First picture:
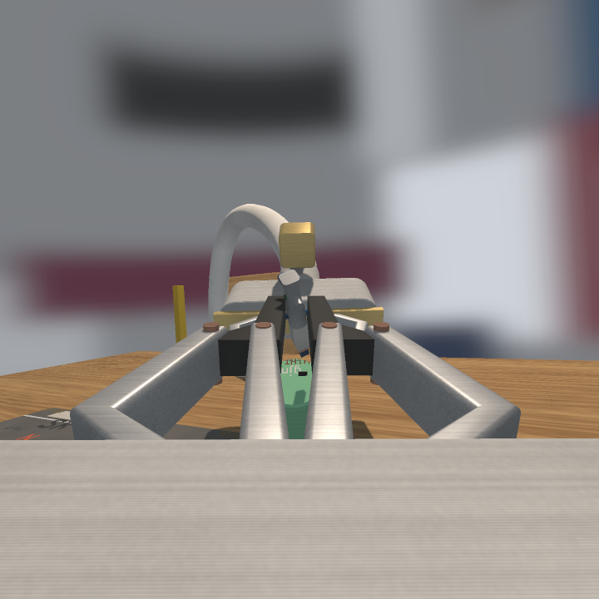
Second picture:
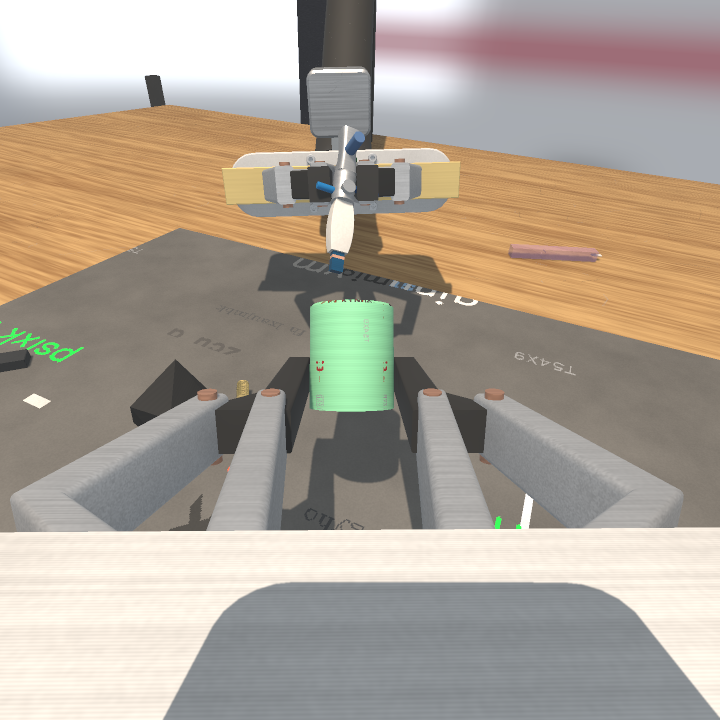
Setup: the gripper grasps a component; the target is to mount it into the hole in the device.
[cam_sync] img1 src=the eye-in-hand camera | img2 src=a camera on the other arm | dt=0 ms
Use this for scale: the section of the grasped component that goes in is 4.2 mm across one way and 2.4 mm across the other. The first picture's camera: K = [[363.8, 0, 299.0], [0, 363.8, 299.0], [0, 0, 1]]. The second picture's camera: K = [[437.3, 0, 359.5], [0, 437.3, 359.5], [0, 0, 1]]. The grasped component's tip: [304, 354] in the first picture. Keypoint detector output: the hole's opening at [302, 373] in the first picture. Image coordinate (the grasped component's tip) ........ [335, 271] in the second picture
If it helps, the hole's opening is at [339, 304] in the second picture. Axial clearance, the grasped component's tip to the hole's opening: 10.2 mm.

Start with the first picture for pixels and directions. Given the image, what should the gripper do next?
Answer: Swing the component's tail end 5° right and 9° away from the camera, pivoting on its tip. Turn it 24° clockwise, as seen from its tail end. Shift the component 1 mm left and 3 mm towards the camera. Then slide it straight in.

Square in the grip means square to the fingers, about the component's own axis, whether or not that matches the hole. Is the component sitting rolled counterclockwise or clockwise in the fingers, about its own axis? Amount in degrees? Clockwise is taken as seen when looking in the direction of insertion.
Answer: Unclear from this view: probably between 4° counterclockwise and 39° counterclockwise. I'd look again from closer, or from another side.
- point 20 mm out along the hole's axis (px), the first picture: [301, 344]
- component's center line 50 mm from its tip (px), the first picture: [289, 279]
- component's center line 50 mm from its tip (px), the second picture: [348, 136]
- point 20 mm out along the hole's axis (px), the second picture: [339, 245]
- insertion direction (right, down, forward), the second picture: [0.00, 1.00, -0.03]
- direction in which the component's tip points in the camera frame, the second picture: [-0.08, 0.98, -0.18]
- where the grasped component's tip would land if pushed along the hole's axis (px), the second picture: [335, 302]
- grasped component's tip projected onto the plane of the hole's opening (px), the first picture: [304, 368]

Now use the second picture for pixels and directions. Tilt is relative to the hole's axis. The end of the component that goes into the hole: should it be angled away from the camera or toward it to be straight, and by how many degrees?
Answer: Away from the camera, 9°

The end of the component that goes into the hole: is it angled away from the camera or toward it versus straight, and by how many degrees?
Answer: Toward the camera, 9°
